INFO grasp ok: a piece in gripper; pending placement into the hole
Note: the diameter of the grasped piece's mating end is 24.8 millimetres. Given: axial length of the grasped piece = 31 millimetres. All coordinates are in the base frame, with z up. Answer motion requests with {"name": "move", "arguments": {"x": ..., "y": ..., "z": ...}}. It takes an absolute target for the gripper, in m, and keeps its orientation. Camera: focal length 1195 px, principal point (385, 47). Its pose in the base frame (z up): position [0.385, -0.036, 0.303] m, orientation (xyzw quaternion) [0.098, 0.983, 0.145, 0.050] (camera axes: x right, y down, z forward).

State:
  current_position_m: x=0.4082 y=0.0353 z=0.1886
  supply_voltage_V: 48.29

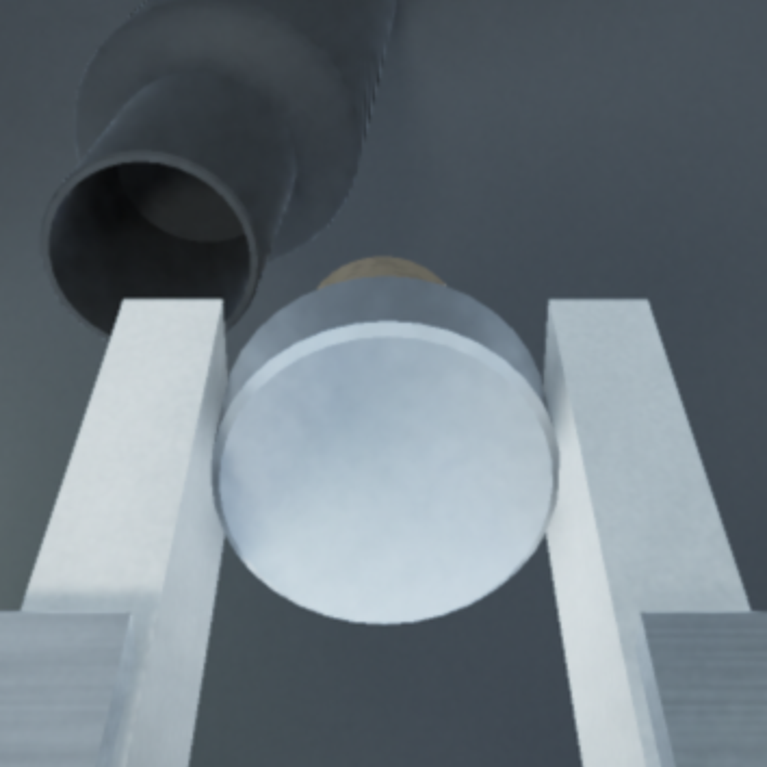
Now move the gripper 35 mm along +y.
{"name": "move", "arguments": {"x": 0.4082, "y": 0.0703, "z": 0.1886}}

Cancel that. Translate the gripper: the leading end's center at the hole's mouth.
{"name": "move", "arguments": {"x": 0.4351, "y": 0.0217, "z": 0.1867}}

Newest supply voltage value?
48.29 V
